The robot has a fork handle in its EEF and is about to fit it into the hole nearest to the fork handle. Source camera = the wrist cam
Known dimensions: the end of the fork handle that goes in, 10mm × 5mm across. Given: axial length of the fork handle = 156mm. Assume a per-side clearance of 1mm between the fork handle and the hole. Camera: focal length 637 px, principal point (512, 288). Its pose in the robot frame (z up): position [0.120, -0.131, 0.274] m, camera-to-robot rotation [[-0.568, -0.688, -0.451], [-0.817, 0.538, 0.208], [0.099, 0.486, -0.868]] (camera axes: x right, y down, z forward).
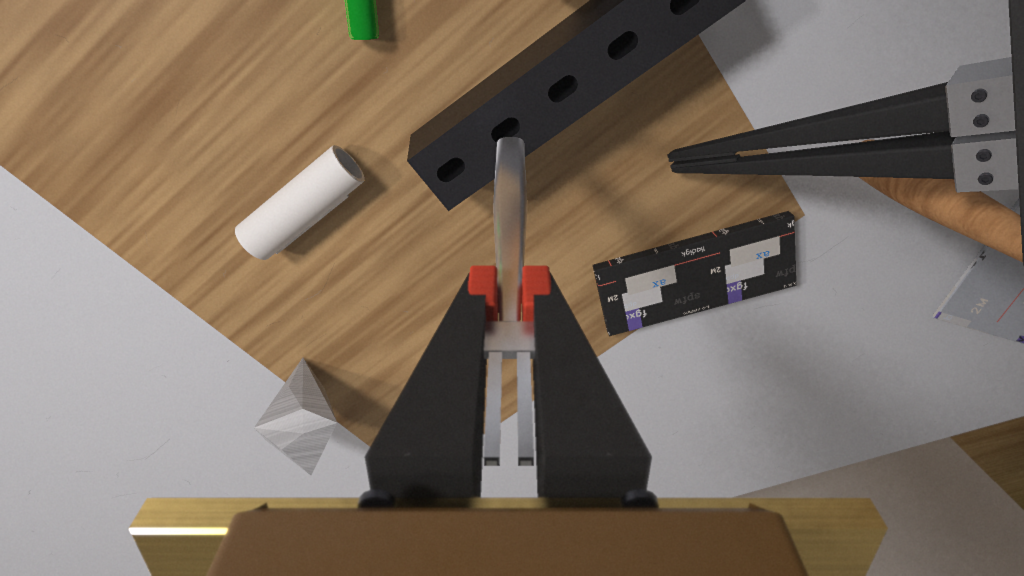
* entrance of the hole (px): (505, 130)
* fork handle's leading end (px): (510, 140)
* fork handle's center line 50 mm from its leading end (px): (510, 195)
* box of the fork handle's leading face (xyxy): [502, 137, 518, 144]
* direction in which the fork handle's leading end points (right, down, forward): [0.00, -0.52, 0.85]
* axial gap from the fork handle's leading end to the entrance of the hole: 0.9 cm
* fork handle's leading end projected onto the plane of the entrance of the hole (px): (508, 133)
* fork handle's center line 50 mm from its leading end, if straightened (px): (527, 188)
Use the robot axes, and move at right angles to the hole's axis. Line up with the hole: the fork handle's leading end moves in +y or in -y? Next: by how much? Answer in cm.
0.0 cm
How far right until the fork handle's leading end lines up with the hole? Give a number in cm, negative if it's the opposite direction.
-0.1
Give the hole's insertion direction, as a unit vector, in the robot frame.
[0.00, 0.00, -1.00]
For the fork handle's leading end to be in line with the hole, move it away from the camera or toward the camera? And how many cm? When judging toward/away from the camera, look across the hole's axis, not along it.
toward, 0.2 cm
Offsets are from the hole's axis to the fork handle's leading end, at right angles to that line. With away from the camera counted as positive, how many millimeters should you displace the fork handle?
-2 mm
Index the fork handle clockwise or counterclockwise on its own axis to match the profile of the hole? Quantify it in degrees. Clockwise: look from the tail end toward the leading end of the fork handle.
counterclockwise, 35°
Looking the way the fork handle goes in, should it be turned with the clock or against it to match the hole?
Against it
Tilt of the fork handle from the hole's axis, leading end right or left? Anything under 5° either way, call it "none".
right
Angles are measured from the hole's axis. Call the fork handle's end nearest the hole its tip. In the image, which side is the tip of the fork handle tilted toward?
Right
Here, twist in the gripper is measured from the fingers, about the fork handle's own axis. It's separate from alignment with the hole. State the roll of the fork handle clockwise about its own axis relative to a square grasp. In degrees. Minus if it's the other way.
0
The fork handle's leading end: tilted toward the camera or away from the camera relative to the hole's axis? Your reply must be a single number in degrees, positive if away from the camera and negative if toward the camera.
0
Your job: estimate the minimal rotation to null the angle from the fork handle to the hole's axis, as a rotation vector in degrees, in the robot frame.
[6, -1, 0]
